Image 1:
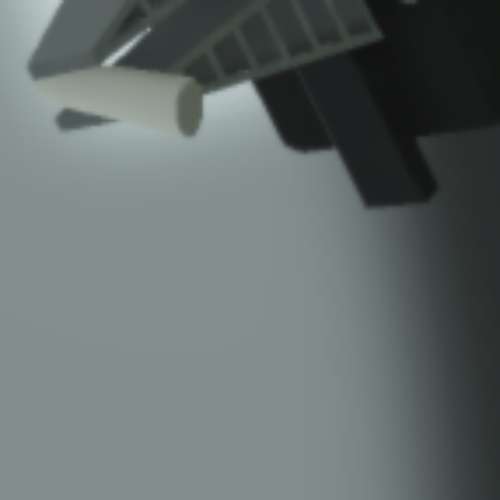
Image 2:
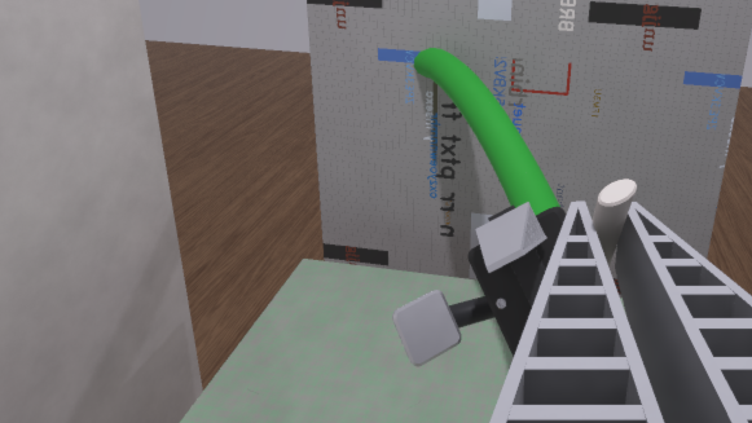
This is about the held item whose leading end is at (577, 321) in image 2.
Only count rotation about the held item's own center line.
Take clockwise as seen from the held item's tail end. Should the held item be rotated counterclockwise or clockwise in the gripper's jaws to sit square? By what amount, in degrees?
32° clockwise
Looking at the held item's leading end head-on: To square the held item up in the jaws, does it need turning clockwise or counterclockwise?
Counterclockwise
